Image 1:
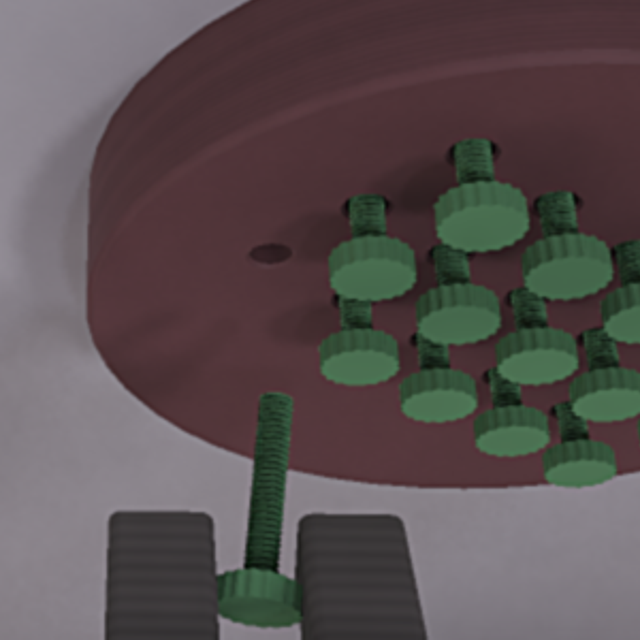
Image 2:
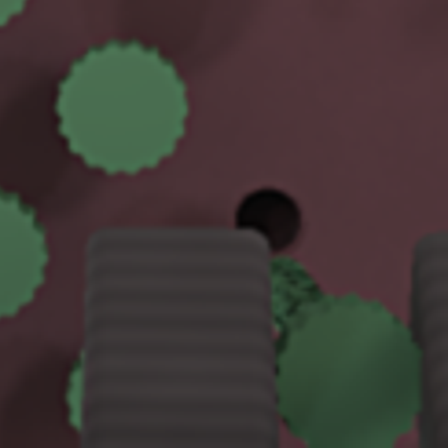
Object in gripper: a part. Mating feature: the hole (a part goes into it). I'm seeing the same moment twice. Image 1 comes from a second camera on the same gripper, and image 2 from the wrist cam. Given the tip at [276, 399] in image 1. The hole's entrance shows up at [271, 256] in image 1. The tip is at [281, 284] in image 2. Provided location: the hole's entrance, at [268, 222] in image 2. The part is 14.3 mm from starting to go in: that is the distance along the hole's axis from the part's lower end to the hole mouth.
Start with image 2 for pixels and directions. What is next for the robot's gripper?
Tilt the part's tail end 7.0° to the left, pivoting on its tip. Then slide it straight in.
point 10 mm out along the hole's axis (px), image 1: [275, 355]
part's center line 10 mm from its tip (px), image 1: [266, 509]
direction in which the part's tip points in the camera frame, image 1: [0.15, -0.81, 0.57]
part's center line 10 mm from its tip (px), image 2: [316, 333]
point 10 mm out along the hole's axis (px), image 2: [276, 263]
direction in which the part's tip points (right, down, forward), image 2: [-0.09, 0.01, 1.00]
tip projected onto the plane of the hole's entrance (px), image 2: [269, 223]
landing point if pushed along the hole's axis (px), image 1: [270, 256]
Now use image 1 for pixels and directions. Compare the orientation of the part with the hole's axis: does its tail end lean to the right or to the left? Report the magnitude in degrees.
left, 7.0°
